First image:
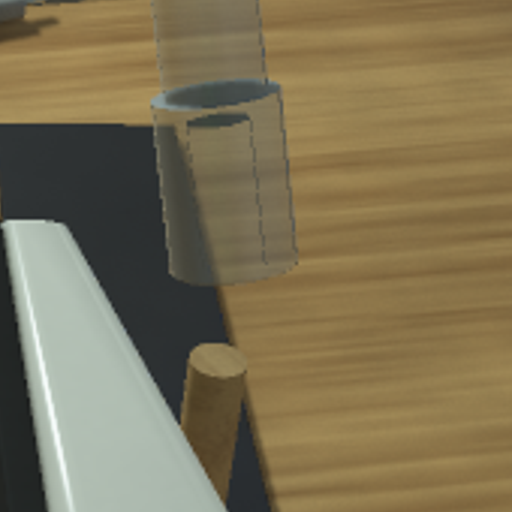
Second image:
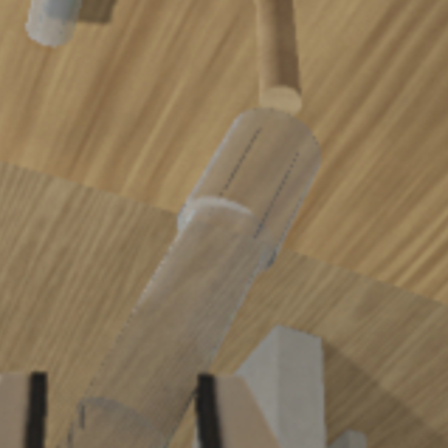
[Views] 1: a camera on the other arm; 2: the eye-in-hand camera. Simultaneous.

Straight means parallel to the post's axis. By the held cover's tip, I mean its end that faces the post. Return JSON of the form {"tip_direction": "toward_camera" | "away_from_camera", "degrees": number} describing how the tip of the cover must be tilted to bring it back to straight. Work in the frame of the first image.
{"tip_direction": "away_from_camera", "degrees": 16}
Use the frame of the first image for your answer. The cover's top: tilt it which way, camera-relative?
Toward the camera.
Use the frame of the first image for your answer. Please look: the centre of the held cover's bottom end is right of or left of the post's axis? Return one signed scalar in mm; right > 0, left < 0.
0.3
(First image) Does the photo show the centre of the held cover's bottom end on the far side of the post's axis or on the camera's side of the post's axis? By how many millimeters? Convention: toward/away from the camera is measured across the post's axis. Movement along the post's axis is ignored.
Far side, 2.2 mm
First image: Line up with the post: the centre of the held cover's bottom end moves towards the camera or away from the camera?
Towards
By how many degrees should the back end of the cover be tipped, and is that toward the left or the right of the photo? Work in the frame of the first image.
14°, toward the right.
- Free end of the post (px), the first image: (218, 360)
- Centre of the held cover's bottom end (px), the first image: (234, 267)
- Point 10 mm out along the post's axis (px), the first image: (228, 293)
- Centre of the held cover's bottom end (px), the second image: (275, 145)
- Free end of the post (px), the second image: (280, 102)
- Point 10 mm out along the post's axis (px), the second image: (283, 144)
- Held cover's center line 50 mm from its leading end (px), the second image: (140, 394)
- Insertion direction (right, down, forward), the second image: [0.09, -0.85, 0.52]
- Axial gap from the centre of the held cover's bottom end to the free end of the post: 12.4 mm
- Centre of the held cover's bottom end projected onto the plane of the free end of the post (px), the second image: (273, 94)
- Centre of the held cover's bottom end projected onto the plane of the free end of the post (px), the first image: (222, 350)
